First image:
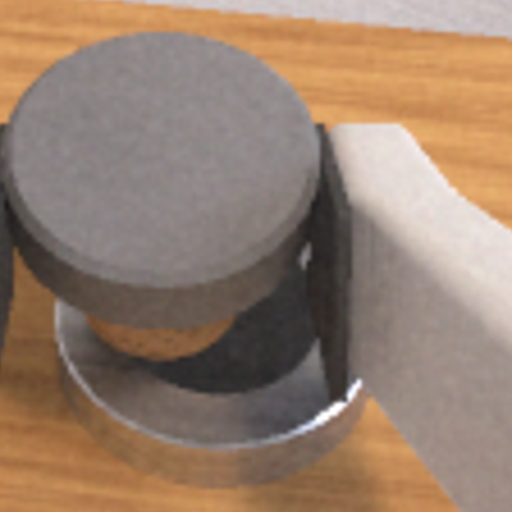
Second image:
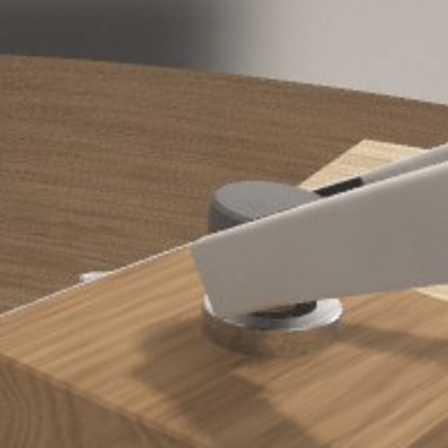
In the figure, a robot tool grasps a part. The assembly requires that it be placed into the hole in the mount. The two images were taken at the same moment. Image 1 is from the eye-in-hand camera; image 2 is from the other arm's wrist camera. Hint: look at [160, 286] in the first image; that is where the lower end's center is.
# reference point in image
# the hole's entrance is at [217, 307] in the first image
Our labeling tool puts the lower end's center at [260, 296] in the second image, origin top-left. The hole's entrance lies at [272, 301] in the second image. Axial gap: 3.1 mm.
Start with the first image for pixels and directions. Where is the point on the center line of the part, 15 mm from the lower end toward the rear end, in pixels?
[160, 202]
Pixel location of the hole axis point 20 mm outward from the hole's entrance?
[222, 178]
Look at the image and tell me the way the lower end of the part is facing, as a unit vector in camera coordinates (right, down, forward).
[0.00, 0.67, 0.75]
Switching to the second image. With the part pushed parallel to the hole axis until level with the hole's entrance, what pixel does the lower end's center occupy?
[259, 308]
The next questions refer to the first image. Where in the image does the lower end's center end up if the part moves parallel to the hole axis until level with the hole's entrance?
[159, 305]
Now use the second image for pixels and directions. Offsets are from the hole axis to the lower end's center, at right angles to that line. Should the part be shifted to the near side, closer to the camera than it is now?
No
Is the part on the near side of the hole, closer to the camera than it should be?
Yes
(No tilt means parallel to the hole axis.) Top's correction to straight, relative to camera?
3° away from the camera.
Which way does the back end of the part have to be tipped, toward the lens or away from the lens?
Away from the lens
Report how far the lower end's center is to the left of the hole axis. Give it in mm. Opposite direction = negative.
3.0
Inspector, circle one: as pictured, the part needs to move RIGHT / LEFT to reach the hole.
Right
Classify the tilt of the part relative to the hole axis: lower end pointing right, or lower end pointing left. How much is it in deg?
5° left
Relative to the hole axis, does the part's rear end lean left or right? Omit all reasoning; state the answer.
Right
